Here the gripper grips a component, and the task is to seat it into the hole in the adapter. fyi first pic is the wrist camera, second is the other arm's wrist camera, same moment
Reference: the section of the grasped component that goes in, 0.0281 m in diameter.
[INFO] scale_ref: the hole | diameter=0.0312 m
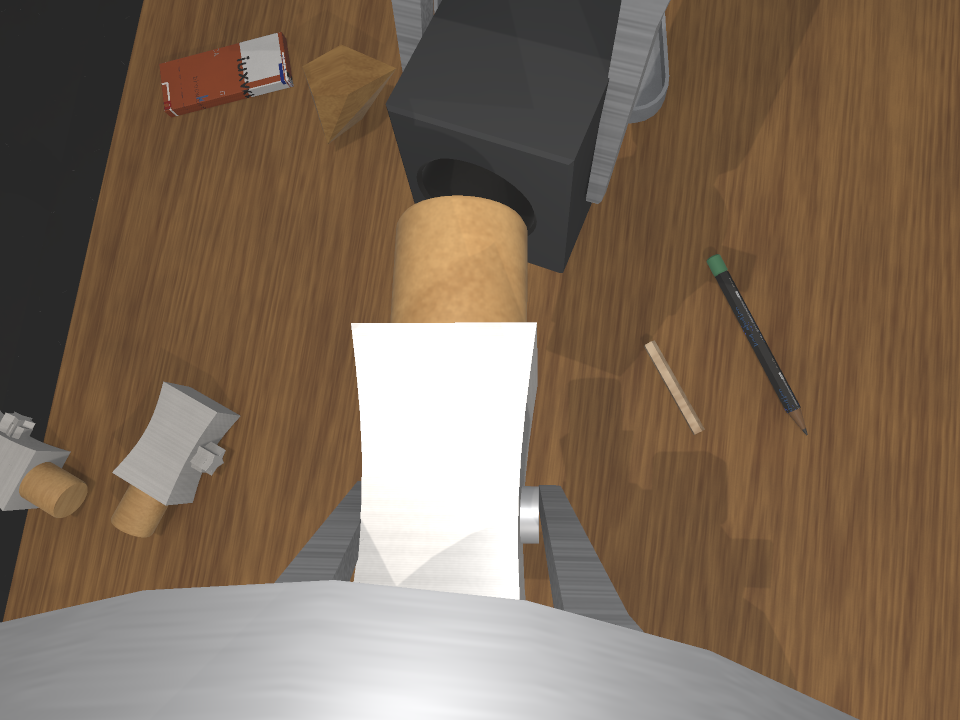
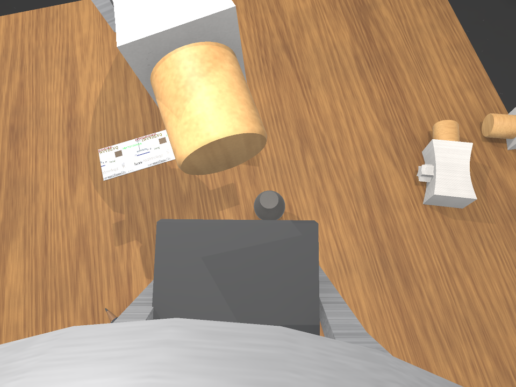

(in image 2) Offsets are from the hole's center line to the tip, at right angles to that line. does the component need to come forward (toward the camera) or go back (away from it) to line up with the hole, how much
back, 22.0 mm

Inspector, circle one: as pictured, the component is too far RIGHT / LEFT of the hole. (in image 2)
Left

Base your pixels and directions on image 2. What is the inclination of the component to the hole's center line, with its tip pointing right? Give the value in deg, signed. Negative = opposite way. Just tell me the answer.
20

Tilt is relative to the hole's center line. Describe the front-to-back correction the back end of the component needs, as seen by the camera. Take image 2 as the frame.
Leaning toward the camera

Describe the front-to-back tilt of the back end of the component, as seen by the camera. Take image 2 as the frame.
Leaning away from the camera

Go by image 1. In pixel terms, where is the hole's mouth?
(476, 202)

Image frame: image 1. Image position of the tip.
(462, 226)

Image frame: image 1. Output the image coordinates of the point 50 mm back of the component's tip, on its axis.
(454, 459)

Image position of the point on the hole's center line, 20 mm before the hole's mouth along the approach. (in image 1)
(445, 267)

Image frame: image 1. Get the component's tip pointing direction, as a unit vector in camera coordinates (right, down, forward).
[0.02, -0.96, 0.27]

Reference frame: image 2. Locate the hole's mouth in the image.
(250, 226)

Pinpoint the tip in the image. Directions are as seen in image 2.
(224, 155)

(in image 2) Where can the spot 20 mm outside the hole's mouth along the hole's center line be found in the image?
(251, 170)

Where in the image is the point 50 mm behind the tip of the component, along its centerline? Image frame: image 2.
(175, 20)

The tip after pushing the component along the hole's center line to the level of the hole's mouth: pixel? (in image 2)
(222, 220)

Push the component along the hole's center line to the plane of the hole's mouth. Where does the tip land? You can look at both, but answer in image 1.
(496, 155)

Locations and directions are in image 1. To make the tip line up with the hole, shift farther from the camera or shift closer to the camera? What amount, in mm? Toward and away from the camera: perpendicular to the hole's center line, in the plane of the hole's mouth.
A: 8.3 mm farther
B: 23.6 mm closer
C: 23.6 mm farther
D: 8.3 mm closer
C
